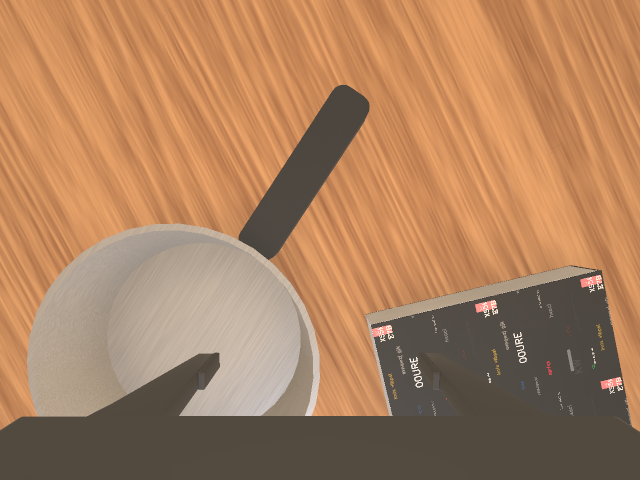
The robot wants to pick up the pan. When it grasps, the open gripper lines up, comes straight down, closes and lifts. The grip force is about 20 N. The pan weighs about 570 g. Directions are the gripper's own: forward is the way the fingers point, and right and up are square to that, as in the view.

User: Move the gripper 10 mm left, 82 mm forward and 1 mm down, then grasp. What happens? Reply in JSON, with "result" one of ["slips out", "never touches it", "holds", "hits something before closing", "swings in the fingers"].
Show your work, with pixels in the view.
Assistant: Open fingertips: [245, 305] and [362, 305]
Their height above the table: 14 mm
Way in: clear.
The fingers overlap it by 34 mm from their tips.
Width at the pads: 11 mm
Once gripped, the pads press on it about 25° from head-on.
Weight: about 570 g
Center of mass: [202, 338], 68 mm horizontally from the middle of where it's gripped
That's more twist than the pads can resist.
Answer: {"result": "swings in the fingers"}
